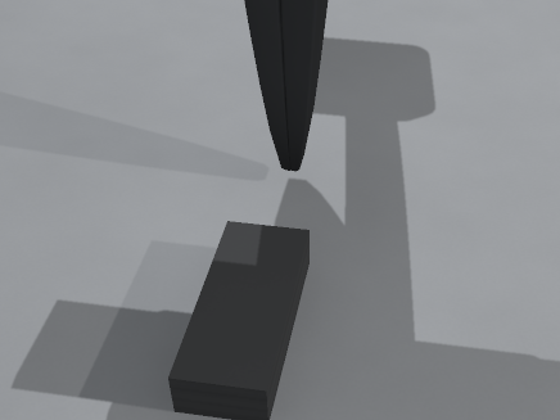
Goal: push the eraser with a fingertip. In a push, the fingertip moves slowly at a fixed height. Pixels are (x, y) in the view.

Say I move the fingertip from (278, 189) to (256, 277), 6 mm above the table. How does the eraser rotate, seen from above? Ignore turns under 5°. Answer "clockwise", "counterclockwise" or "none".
none
